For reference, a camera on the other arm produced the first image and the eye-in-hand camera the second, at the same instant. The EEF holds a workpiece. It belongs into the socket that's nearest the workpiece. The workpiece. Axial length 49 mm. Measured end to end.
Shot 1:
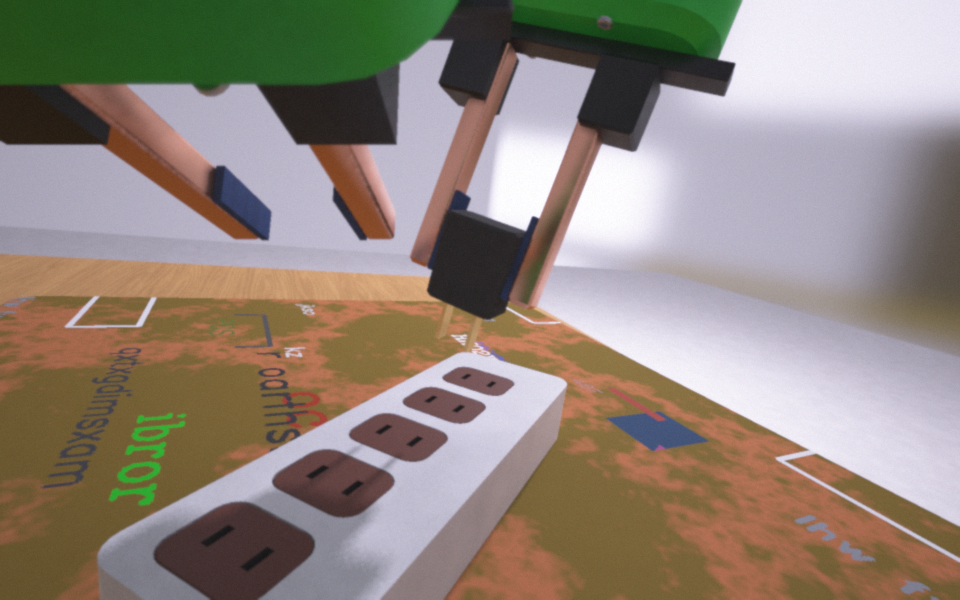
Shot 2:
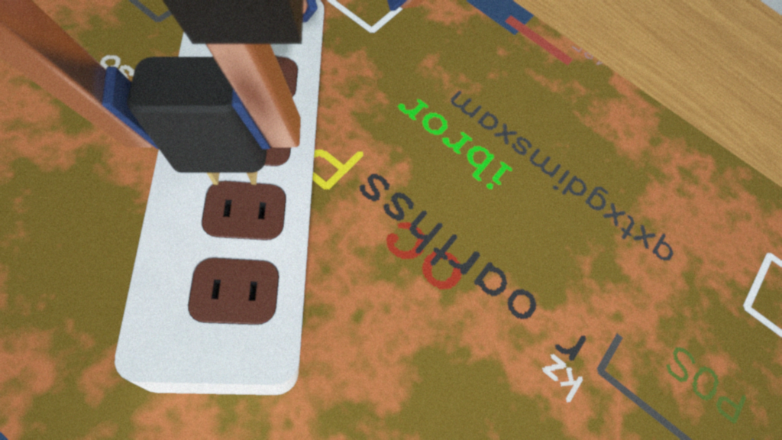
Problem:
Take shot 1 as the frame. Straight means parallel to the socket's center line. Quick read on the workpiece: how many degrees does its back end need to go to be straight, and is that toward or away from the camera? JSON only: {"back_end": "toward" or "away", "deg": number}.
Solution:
{"back_end": "away", "deg": 5}
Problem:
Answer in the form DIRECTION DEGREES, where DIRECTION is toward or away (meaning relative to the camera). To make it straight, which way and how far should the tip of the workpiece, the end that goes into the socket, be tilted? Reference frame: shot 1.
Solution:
toward 5
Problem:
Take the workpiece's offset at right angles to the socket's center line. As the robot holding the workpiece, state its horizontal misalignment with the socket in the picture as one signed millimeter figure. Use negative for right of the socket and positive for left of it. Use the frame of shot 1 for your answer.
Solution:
-0.7 mm
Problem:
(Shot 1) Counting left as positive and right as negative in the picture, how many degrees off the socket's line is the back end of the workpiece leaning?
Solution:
-8°
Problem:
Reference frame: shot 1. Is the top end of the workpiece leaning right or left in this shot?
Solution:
Right.
